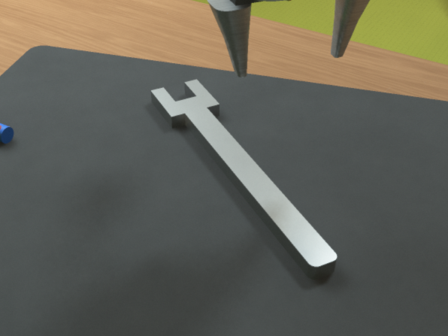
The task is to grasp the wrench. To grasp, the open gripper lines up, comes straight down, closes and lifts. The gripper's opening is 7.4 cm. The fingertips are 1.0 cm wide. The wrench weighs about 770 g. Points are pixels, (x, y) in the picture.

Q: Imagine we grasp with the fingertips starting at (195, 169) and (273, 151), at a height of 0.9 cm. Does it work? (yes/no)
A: yes
